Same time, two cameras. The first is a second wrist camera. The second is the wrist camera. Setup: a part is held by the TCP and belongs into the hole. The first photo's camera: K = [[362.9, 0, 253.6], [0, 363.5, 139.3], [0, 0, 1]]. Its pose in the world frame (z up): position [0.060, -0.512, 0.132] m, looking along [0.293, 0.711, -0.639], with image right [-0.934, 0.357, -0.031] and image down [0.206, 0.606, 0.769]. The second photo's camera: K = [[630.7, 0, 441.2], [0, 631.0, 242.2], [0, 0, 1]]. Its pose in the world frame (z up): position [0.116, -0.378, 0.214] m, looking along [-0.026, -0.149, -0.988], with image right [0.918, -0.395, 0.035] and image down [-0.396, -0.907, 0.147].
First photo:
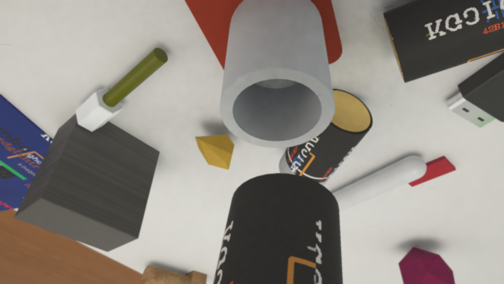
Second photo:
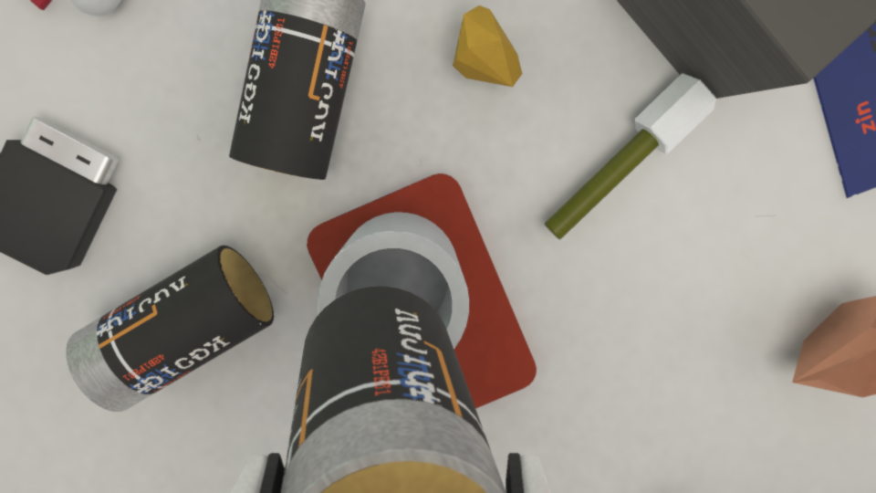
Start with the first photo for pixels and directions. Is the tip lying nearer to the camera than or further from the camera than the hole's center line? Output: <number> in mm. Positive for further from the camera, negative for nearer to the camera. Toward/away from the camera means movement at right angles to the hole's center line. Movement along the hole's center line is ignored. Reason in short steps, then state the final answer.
The first photo: tip at [284, 208], hole at [276, 112]
The second photo: tip at [377, 354], hole at [393, 306]
Let g be the gap along the axis, d the offset away from the first photo's camera, and s the offset to the right in the first photo
s ≈ 2.0 mm
In the first photo it looks 29.5 mm out along the axis: 0.72 g + 0.69 d - 0.01 s = 29.5
In the second photo it looks 11.3 mm out along the axis: 0.25 g - 0.93 d + 0.26 s = 11.3
Solving: g = 41.4 mm, d = -0.5 mm
So: -0.5
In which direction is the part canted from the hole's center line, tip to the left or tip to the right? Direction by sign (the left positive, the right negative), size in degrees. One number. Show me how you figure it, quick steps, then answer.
Tip at [284, 208]
20 mm back along its center line: [279, 268]
If it were straight, that would be at [286, 273]
The difference has a component of 6.8 px to the left
At about 3.7 px/mm, that's 6.8 / 3.7 = 1.8 mm
Its tail end leans asin(1.8 / 20) = 5° that way, so its tip points to the right
So: -5
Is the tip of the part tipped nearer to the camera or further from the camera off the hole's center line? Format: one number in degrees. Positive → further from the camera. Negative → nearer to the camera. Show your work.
Tip at [284, 208]
20 mm back along its center line: [279, 268]
If it were straight, that would be at [286, 273]
The difference has a component of 3.8 px nearer to the camera
At about 1.34 px/mm, that's 3.8 / 1.34 = 2.8 mm
Its tail end leans asin(2.8 / 20) = 8° that way, so its tip points further from the camera
So: 8
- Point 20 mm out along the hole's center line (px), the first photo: [277, 154]
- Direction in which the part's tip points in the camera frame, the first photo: [0.13, -0.67, 0.73]
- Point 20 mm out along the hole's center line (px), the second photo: [390, 325]
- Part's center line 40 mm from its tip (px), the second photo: [388, 462]
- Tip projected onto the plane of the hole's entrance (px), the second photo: [387, 308]
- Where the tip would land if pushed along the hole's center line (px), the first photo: [281, 111]
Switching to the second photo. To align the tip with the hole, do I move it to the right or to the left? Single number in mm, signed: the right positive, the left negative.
1.9
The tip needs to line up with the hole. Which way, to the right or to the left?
Right
